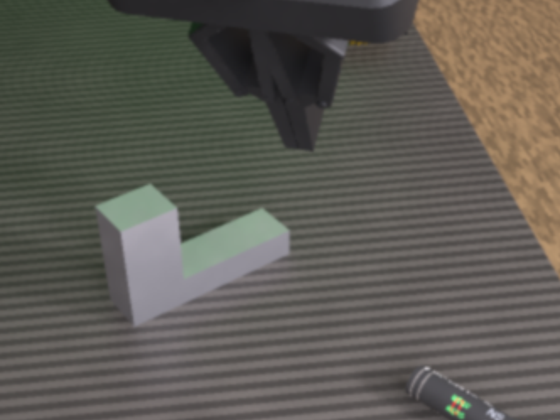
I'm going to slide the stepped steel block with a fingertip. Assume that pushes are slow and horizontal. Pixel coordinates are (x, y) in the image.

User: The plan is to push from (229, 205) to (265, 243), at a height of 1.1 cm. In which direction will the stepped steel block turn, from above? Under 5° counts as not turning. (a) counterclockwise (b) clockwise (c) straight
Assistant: b
